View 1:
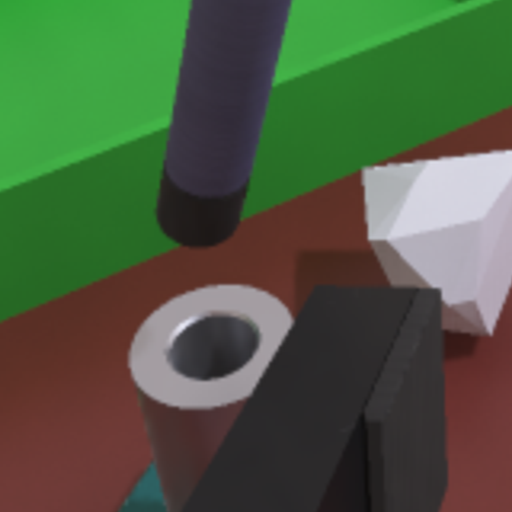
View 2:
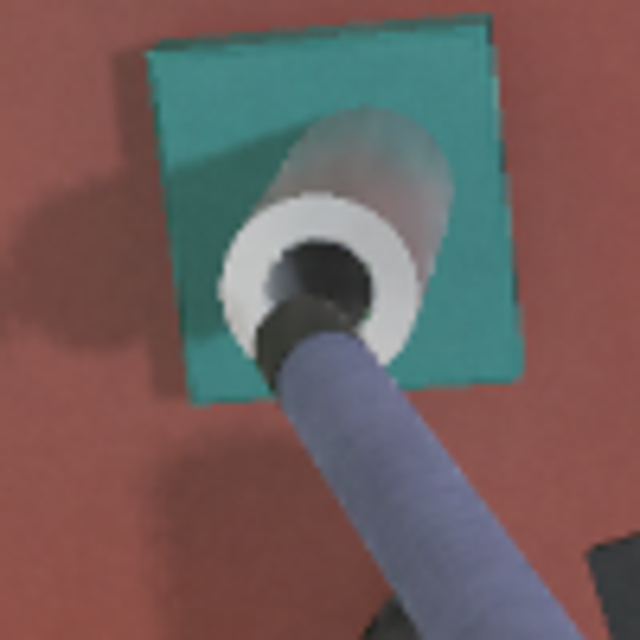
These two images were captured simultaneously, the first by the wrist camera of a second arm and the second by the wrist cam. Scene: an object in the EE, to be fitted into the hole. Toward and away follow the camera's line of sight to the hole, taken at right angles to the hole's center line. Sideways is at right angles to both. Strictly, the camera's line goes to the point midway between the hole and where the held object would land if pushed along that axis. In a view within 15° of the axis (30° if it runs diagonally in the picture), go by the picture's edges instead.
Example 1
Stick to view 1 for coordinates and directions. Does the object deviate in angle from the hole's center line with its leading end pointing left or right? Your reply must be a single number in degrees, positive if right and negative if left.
-12

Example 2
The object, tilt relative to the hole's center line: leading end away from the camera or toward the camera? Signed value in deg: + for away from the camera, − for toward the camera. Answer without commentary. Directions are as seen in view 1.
17
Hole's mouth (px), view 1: (213, 344)
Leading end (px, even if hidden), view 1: (197, 217)
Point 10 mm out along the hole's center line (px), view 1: (199, 280)
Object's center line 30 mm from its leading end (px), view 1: (233, 42)
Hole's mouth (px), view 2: (319, 291)
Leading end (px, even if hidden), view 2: (300, 340)
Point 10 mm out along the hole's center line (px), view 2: (305, 321)
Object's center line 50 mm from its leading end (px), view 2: (464, 583)
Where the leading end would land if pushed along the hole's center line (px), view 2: (327, 282)
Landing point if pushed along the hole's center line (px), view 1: (223, 340)

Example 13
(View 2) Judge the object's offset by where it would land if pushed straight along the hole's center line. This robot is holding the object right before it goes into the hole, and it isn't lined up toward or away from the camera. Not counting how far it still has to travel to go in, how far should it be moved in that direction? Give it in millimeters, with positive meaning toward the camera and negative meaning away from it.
-1.1 mm

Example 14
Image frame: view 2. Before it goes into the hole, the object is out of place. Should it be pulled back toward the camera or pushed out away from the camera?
Pushed out
